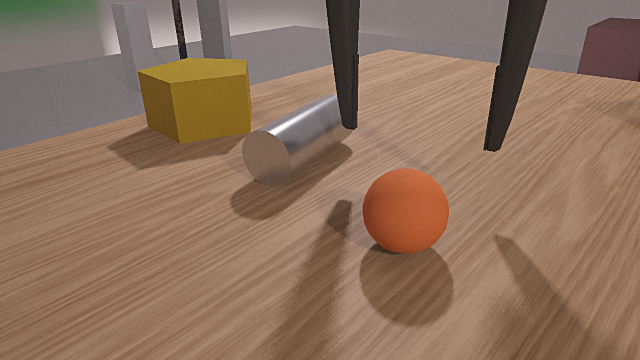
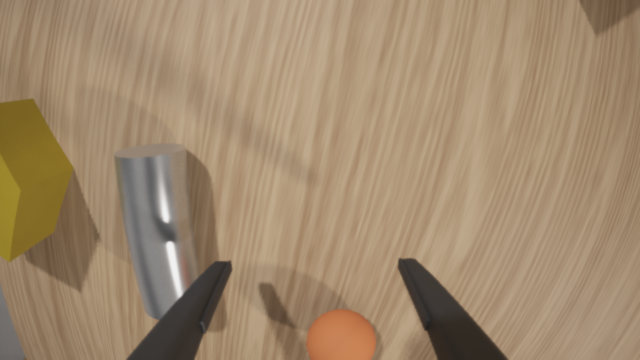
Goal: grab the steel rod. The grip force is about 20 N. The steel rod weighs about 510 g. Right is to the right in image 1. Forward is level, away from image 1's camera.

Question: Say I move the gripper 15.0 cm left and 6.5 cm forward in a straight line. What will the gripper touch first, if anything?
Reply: The steel rod
